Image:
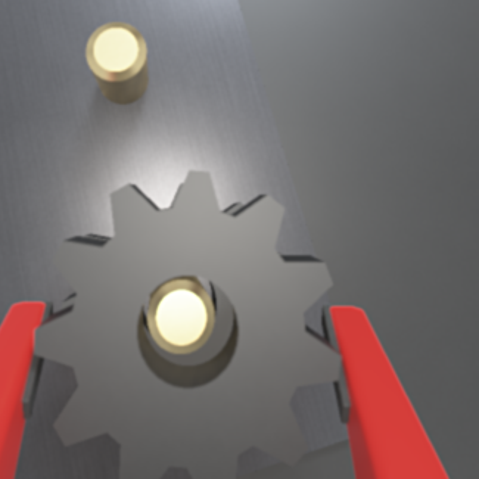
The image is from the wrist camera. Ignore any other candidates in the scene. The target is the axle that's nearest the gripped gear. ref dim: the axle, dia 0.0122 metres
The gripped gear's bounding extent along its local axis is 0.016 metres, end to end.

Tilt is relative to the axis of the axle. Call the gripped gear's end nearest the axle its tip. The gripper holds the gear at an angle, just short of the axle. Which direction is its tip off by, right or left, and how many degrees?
Right, 2 degrees

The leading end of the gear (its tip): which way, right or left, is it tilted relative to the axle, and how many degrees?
Right, 2°

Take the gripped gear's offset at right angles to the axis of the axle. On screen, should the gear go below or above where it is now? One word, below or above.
below

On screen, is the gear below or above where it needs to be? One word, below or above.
above

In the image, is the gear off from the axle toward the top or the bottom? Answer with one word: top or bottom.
top

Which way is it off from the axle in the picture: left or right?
Right
